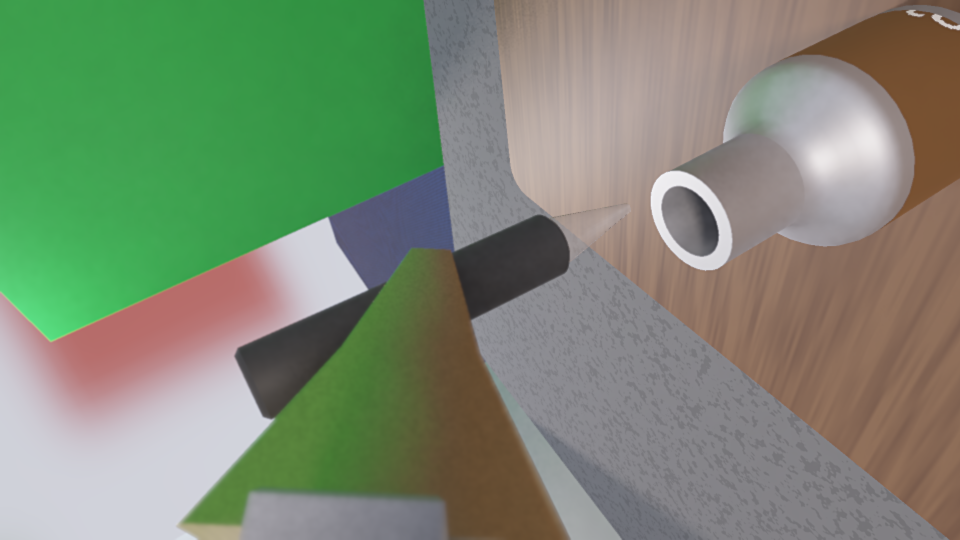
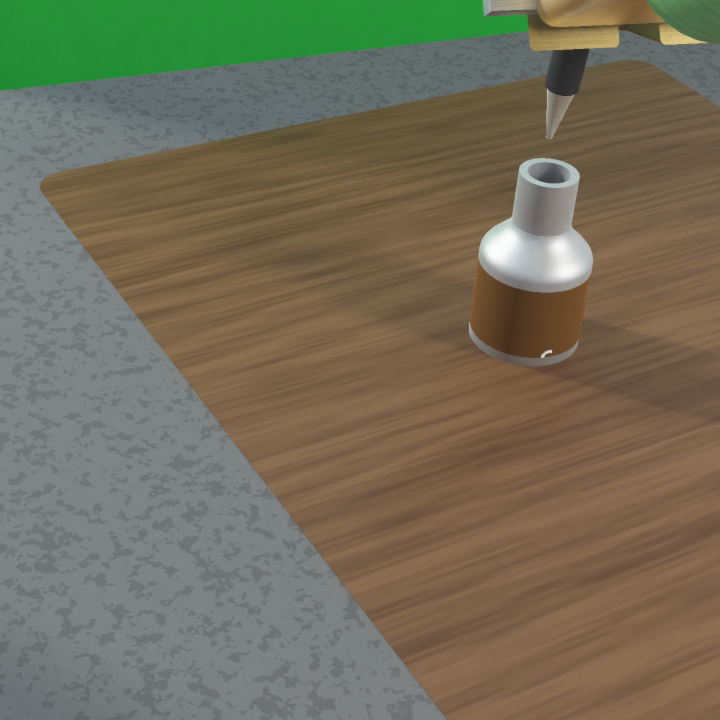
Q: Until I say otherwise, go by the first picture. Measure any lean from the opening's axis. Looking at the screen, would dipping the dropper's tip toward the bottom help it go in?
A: No

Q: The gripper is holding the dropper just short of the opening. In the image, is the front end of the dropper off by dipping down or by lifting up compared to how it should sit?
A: down

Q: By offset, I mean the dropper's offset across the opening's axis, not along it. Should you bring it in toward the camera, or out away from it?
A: In toward the camera

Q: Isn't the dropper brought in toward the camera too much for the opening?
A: No

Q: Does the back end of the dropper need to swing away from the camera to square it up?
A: Yes

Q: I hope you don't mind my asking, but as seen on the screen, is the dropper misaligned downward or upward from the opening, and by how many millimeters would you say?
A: Upward, 8.6 mm

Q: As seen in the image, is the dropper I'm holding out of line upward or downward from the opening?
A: upward
